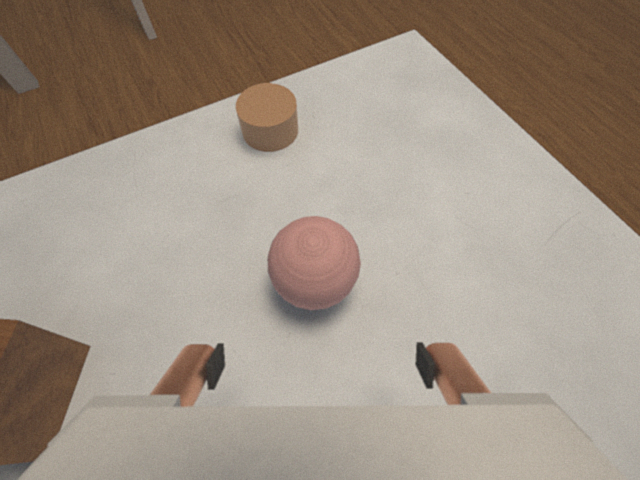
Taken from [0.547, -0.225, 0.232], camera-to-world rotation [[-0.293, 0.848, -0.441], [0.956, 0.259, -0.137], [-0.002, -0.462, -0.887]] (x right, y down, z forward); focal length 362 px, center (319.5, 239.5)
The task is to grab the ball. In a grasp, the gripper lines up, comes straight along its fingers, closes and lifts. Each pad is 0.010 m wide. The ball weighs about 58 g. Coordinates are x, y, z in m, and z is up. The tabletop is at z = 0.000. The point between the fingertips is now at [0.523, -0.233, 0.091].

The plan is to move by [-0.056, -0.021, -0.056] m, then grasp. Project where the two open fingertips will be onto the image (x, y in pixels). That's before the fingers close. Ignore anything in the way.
[253, 267] and [374, 267]

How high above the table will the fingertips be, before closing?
0.034 m

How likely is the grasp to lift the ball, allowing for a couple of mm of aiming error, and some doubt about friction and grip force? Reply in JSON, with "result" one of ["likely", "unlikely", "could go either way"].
{"result": "could go either way"}

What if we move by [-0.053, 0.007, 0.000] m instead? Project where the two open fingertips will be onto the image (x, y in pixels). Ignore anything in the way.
[289, 240] and [453, 239]

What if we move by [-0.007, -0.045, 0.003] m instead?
[124, 301] and [306, 300]
